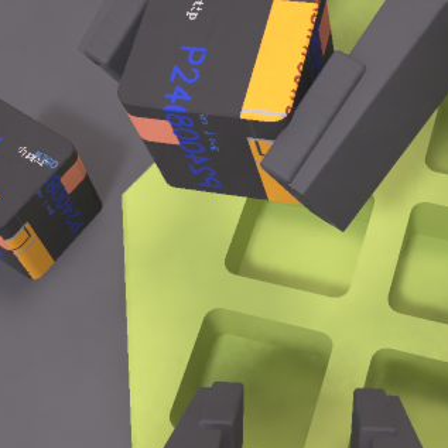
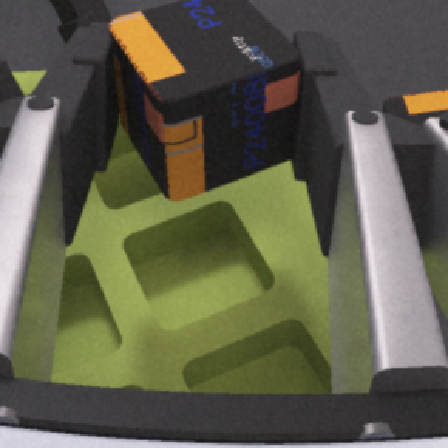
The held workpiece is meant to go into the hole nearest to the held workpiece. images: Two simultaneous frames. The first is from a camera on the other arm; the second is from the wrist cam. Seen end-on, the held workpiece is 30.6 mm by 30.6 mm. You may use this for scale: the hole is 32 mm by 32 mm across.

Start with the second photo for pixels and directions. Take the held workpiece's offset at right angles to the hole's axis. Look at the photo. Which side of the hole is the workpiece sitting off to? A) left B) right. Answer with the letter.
B
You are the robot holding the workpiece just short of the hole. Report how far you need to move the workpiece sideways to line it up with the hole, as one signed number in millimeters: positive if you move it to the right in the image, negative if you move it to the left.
-6 mm
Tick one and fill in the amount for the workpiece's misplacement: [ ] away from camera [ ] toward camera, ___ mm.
Away from camera, 6 mm
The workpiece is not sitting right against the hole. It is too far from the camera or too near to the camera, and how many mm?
Too far from the camera, by 6 mm.
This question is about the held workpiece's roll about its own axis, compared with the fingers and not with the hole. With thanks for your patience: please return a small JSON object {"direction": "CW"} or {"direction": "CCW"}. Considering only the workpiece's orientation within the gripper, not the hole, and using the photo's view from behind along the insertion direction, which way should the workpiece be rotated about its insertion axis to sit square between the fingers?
{"direction": "CW"}
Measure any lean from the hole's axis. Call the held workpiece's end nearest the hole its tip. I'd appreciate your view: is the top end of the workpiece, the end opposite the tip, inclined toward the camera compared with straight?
No
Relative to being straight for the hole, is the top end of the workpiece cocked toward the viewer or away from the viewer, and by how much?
Away from the viewer, 5.5°
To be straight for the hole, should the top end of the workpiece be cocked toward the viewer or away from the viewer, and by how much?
Toward the viewer, 5.5°
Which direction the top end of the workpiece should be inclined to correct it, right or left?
It should be inclined to the left.
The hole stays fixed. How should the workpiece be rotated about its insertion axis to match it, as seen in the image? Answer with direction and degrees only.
clockwise 2.4 degrees
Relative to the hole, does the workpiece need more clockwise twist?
Yes.
